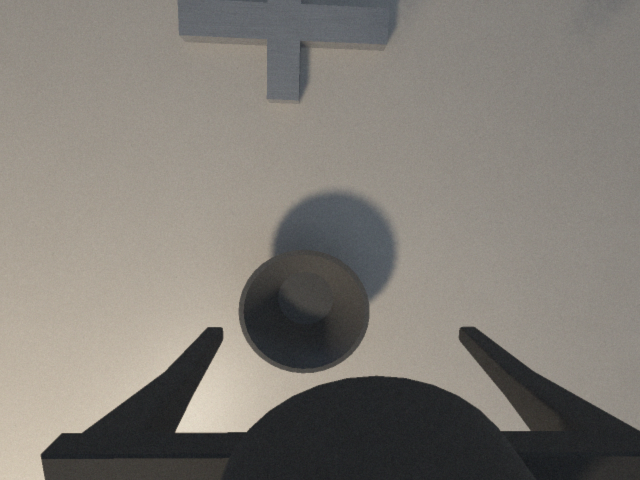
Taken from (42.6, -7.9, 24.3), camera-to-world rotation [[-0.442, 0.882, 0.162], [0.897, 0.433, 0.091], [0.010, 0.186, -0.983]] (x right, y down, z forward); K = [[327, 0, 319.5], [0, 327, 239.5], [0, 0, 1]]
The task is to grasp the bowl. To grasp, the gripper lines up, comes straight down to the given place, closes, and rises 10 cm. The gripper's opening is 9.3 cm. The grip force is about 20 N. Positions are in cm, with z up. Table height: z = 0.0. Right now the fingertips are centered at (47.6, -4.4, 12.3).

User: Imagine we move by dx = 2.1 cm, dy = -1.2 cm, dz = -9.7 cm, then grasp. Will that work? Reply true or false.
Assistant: true

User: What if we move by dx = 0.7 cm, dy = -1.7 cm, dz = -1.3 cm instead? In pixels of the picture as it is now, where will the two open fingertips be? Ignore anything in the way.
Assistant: (188, 317) and (403, 317)

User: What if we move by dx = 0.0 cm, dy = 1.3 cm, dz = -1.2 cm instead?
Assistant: (259, 332) and (472, 332)

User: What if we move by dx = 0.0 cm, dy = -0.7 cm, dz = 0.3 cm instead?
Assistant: (203, 329) and (445, 328)

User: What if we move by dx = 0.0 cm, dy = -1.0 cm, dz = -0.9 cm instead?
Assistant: (206, 312) and (428, 312)

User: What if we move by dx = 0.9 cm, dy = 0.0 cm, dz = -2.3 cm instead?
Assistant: (229, 325) and (428, 325)

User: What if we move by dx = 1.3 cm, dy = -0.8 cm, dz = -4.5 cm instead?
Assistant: (222, 308) and (396, 308)

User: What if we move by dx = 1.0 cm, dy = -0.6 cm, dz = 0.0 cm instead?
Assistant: (198, 347) and (432, 347)

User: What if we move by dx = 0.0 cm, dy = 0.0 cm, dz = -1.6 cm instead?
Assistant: (233, 316) and (443, 316)
